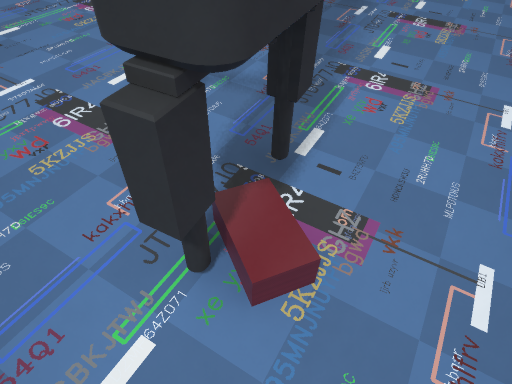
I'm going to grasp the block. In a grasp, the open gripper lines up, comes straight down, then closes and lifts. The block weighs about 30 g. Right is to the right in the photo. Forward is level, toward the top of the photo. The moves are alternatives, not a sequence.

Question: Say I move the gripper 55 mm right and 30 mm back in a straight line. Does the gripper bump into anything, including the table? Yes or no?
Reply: Yes

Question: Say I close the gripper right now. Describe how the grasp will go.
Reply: It slips out as the fingers close.

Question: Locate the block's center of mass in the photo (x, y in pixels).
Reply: [260, 236]

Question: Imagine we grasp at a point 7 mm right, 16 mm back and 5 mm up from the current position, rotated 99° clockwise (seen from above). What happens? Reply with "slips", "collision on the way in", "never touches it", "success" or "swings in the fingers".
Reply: slips
